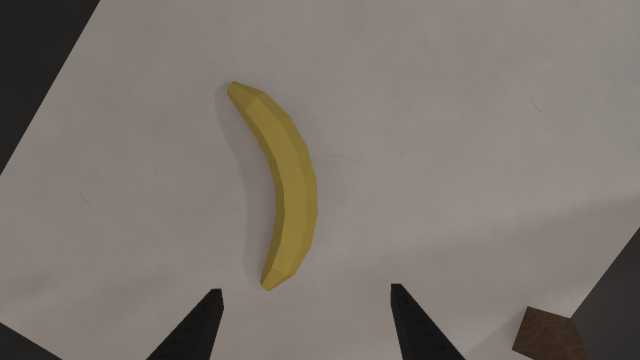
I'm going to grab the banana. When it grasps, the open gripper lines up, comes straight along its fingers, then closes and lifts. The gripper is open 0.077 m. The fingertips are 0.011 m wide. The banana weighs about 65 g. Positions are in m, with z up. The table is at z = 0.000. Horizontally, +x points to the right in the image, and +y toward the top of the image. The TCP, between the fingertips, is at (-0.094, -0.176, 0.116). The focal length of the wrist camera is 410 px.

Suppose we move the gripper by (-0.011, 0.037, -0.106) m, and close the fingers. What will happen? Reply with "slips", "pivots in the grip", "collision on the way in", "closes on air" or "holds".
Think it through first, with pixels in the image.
Open fingertips: (242, 187) and (351, 184)
Their height above the table: 0.010 m
Way in: clear.
The fingers overlap it by 0.017 m from their tips.
Width at the pads: 0.029 m
Once gripped, the pads press on it about 5° from head-on.
Weight: about 65 g
Center of mass: (283, 185)
The pads can hold that.
Answer: holds

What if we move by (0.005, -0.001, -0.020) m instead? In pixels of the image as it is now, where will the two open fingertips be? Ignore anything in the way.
(241, 284) and (393, 279)

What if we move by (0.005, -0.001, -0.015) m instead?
(240, 287) and (396, 283)

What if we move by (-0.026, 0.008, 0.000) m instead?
(165, 280) and (333, 275)

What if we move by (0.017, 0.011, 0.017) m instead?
(253, 290) and (439, 284)

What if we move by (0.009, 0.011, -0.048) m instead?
(257, 247) and (392, 243)

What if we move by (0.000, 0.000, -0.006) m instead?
(225, 293) and (388, 288)

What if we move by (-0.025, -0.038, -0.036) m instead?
(195, 337) and (333, 333)

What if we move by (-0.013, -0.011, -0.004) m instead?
(198, 316) and (361, 312)
